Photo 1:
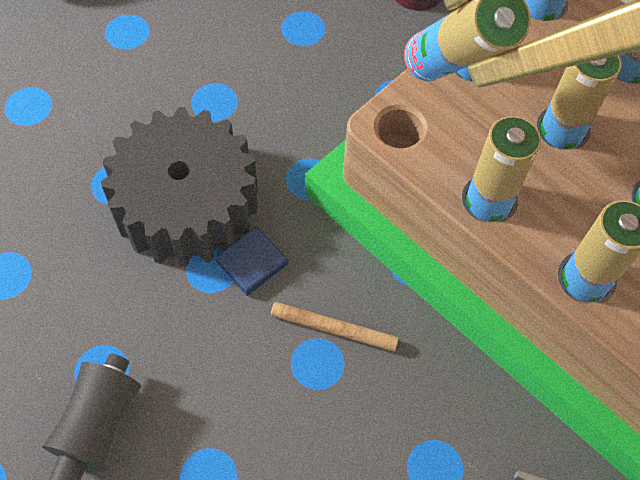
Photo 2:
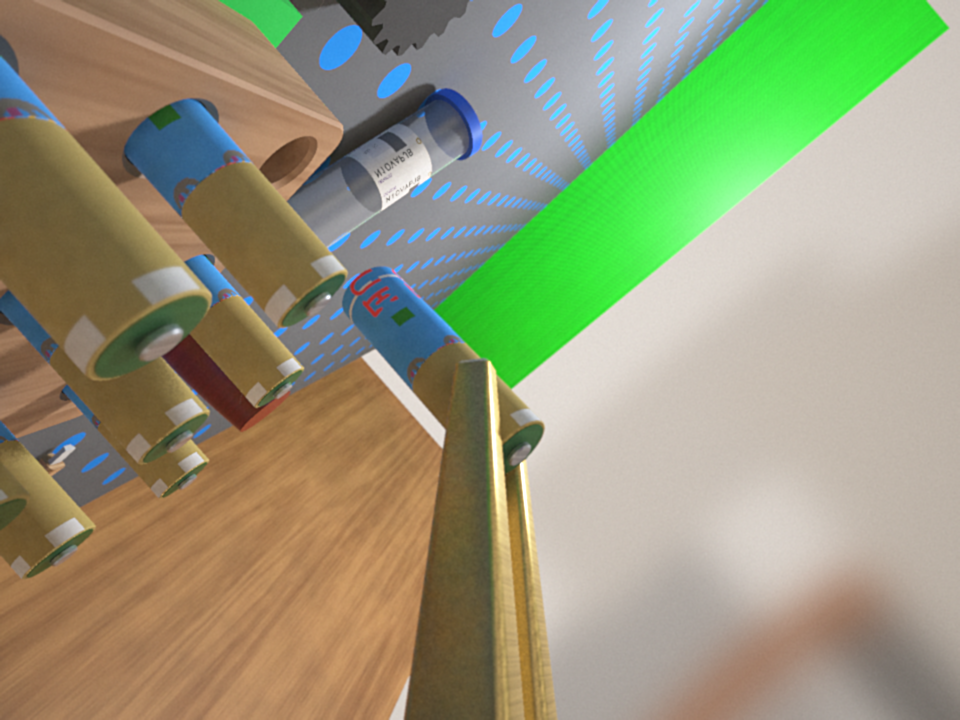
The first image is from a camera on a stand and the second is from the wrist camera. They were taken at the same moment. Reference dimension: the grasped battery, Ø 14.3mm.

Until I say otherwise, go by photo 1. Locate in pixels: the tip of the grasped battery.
(427, 56)
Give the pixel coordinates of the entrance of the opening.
(400, 126)
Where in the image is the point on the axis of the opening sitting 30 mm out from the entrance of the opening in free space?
(411, 68)
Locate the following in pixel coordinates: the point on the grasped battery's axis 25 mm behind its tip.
(461, 39)
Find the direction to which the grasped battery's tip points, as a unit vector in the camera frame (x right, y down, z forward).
[-0.23, -0.04, 0.97]
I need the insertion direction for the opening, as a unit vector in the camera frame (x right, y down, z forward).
[-0.02, 0.45, 0.89]
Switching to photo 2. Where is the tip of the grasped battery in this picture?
(370, 292)
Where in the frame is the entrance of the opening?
(286, 165)
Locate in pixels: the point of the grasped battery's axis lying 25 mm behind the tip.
(436, 364)
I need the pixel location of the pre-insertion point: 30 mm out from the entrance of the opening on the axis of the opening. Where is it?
(377, 268)
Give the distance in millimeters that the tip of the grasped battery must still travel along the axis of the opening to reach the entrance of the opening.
33.0 mm
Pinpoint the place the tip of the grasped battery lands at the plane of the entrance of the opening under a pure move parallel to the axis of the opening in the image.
(269, 178)
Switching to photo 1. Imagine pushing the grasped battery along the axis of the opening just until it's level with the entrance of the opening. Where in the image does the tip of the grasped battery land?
(413, 122)
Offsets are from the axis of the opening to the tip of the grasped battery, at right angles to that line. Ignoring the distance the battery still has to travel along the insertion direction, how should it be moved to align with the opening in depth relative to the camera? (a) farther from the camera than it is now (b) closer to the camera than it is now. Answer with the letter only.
b
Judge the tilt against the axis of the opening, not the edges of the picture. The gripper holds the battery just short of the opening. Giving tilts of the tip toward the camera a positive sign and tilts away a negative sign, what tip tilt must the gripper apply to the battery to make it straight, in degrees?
+25.6°
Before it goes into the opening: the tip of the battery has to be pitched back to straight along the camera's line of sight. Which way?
Toward the lens
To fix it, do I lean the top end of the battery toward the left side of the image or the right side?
Left side
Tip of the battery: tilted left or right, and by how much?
Left by 17.5°
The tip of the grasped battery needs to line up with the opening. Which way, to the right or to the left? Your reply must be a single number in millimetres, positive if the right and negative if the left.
-3.8
